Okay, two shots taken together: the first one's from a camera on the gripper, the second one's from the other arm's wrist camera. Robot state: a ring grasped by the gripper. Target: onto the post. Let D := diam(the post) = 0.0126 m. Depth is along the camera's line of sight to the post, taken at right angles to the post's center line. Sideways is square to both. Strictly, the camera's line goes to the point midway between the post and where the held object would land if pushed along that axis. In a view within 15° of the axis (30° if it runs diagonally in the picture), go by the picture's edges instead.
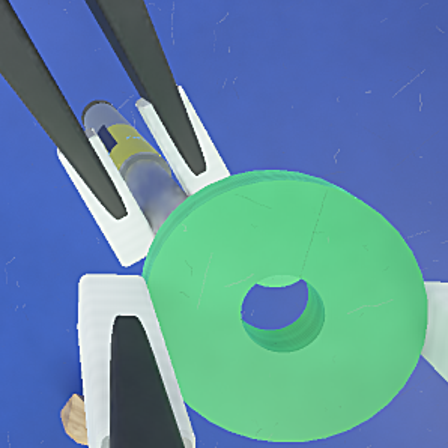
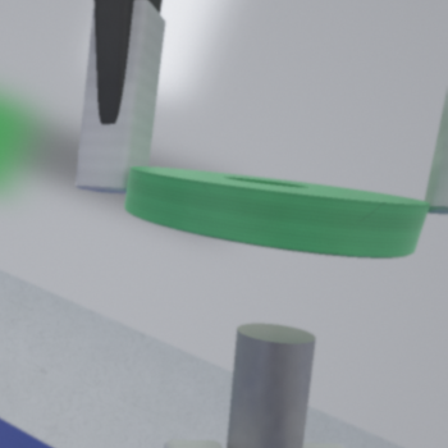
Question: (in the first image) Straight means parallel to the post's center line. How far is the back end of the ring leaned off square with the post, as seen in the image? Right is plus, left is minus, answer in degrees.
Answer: -4°
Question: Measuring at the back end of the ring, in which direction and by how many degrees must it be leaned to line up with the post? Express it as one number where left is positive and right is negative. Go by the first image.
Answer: -4°
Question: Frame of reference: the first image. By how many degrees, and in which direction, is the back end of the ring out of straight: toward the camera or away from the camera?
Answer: 7°, toward the camera
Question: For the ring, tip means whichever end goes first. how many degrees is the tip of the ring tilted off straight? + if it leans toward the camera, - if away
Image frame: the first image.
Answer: -7°
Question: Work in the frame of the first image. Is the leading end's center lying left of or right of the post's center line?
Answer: right
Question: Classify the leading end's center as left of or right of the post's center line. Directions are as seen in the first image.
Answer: right
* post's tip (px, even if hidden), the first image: (207,262)
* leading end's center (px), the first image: (269,294)
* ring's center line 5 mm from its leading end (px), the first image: (278,307)
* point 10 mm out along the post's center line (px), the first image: (224,285)
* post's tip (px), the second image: (275,332)
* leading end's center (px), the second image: (255,225)
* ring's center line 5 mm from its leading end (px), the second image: (261,195)
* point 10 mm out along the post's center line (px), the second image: (280,277)
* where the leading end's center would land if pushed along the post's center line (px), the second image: (245,332)
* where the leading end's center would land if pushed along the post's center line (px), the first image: (229,248)
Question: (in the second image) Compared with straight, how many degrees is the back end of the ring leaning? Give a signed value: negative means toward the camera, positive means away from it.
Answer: -4°
